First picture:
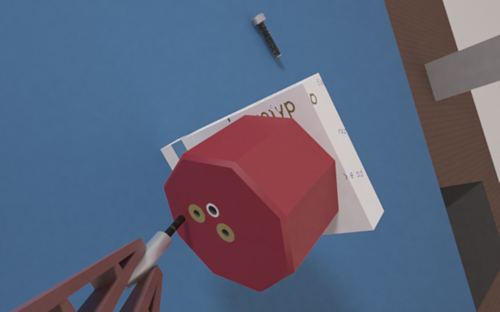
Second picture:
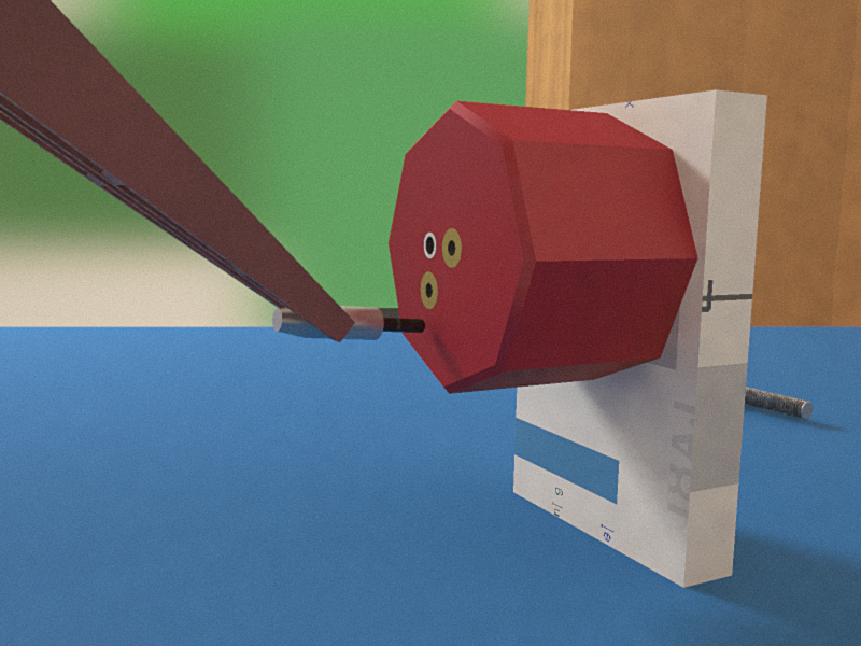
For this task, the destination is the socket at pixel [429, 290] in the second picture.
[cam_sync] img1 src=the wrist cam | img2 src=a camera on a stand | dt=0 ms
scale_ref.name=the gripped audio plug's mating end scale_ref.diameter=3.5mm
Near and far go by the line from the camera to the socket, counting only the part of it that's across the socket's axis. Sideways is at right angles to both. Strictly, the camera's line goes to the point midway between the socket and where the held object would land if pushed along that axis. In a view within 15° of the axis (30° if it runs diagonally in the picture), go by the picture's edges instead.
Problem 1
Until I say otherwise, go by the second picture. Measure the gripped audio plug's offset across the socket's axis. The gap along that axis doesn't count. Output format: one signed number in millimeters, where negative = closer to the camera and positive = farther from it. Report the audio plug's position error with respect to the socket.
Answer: 1.5

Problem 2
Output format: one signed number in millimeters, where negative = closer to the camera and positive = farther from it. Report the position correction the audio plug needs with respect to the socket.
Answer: -1.5

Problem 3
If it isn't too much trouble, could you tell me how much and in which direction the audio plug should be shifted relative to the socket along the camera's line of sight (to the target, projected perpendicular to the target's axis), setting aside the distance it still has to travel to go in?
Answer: 1.5 mm toward the camera

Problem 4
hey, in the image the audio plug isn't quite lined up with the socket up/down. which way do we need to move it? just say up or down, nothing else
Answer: up

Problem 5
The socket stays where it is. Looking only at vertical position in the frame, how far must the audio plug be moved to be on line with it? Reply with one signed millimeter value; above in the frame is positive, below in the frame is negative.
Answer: +8.8 mm

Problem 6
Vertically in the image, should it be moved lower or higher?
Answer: Higher

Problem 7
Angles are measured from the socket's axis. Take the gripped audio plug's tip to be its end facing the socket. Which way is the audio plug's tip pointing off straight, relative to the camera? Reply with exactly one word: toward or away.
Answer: away

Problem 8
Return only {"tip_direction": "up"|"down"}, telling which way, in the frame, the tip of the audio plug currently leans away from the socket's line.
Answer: {"tip_direction": "down"}

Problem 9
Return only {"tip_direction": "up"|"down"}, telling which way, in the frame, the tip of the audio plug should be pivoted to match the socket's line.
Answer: {"tip_direction": "up"}

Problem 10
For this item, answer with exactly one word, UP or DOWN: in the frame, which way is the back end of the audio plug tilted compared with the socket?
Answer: UP
